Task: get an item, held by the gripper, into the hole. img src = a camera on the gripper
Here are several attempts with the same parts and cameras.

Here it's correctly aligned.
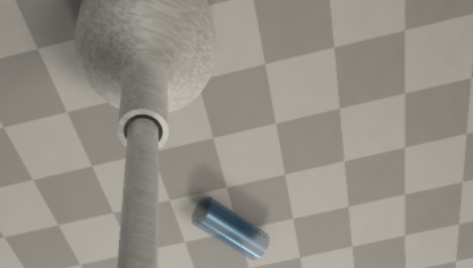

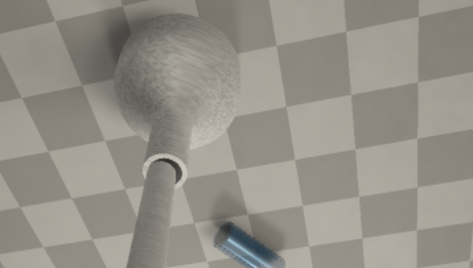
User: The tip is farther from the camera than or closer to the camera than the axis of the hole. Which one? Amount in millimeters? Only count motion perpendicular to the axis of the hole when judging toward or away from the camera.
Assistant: 9.2 mm closer
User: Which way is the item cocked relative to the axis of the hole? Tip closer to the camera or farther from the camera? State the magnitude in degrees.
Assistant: 11° farther
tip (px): (161, 174)
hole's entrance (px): (165, 172)
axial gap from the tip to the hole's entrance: 14.7 mm

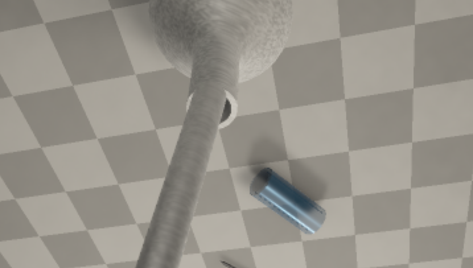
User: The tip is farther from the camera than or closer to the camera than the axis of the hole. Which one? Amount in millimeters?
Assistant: 9.7 mm closer
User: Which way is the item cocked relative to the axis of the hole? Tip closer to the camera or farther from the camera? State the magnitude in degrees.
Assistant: 6° closer
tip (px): (210, 94)
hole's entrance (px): (211, 108)
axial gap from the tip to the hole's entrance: 6.6 mm

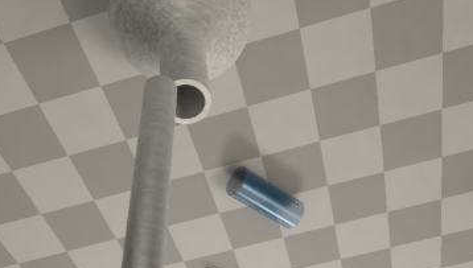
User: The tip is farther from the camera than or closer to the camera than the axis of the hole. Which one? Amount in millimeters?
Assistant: 9.2 mm closer
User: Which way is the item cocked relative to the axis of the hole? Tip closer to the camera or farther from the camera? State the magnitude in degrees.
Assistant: 9° closer
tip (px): (160, 88)
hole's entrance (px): (185, 102)
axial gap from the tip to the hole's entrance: 6.7 mm

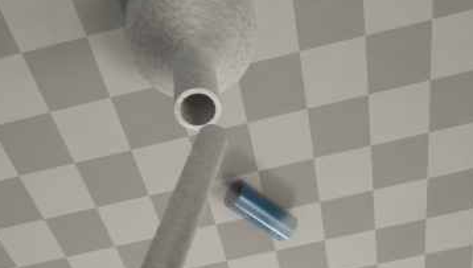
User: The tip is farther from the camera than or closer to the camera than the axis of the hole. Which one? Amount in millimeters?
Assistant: 0.7 mm closer
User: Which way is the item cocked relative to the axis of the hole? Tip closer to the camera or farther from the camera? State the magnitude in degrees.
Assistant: 2° farther
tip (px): (213, 137)
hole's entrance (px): (197, 109)
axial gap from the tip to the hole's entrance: 21.4 mm

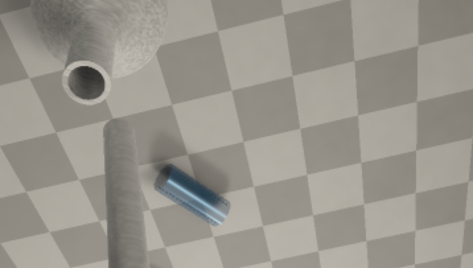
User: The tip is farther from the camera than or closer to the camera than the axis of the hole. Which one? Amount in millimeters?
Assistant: 2.0 mm farther
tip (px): (119, 131)
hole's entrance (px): (86, 83)
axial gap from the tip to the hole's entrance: 25.9 mm
